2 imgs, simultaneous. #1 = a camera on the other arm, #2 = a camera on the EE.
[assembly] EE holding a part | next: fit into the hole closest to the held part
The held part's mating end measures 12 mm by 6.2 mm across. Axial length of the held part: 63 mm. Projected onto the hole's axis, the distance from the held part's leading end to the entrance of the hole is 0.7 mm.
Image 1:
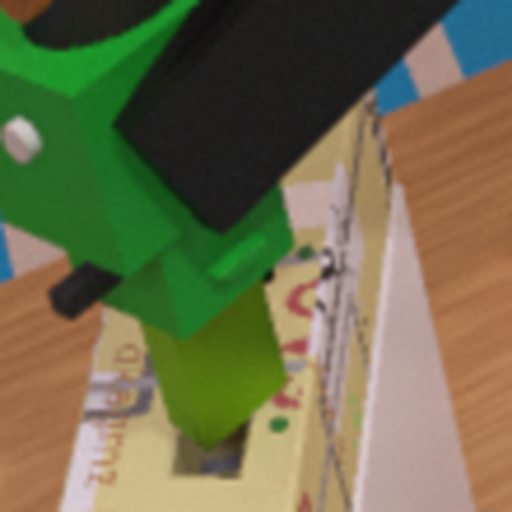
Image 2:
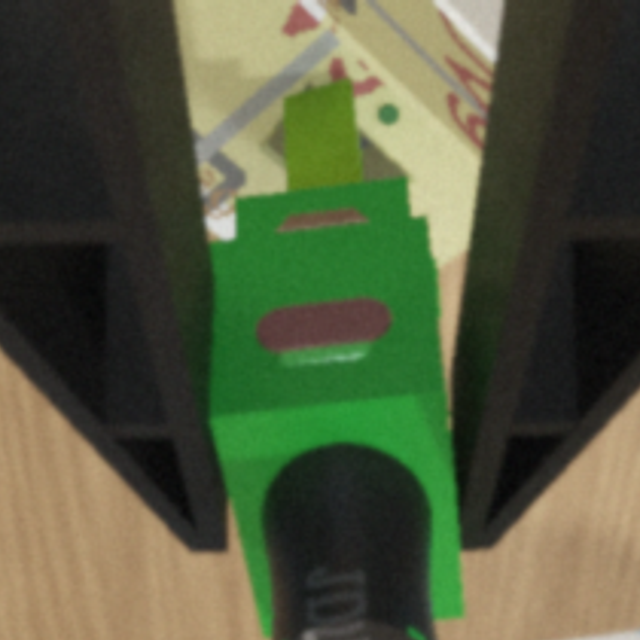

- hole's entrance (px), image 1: (210, 433)
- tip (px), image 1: (226, 408)
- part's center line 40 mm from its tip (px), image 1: (128, 61)
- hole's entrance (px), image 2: (332, 159)
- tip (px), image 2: (324, 136)
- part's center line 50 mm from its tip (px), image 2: (349, 557)
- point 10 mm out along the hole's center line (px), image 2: (334, 231)
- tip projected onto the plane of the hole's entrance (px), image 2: (324, 131)
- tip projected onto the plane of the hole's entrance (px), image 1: (227, 414)
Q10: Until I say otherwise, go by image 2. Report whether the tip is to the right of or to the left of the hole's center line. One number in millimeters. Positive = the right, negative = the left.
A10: -0.7
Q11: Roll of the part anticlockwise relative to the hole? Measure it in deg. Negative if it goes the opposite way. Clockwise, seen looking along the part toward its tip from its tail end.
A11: -37
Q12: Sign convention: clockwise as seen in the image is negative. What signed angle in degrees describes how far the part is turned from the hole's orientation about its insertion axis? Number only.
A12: -37
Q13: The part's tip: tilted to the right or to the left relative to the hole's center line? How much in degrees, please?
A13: left, 1°
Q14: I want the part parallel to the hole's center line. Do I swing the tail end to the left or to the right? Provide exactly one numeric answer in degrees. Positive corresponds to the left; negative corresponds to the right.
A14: 1
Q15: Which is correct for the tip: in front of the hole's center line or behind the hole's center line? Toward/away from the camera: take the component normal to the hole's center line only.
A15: in front
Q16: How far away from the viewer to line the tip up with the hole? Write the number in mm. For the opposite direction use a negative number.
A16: 2.9
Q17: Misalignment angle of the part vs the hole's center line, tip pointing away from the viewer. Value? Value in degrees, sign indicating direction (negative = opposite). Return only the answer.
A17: 1
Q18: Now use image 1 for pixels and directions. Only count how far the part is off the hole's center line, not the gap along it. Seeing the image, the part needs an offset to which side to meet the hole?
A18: The left
